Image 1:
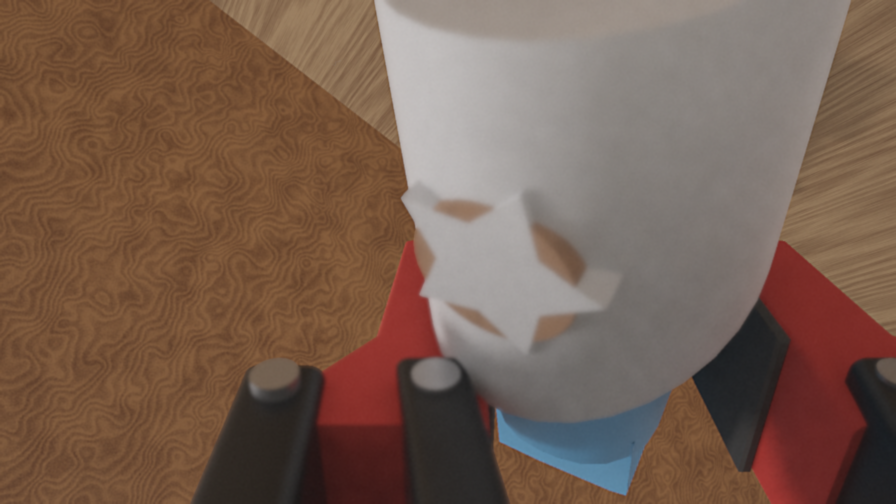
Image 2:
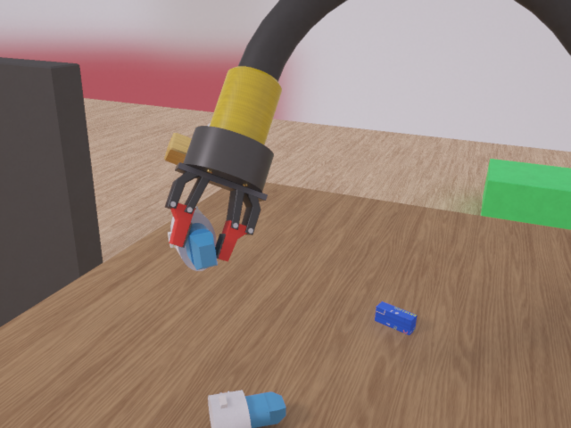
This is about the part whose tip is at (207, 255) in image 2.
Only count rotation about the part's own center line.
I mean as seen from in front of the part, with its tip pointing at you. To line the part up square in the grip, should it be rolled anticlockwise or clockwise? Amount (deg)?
29 degrees clockwise
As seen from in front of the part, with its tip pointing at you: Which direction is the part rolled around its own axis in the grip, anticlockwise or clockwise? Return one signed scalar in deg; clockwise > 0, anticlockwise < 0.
-29
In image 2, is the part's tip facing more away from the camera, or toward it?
toward
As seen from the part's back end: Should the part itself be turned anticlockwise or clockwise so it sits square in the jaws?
anticlockwise
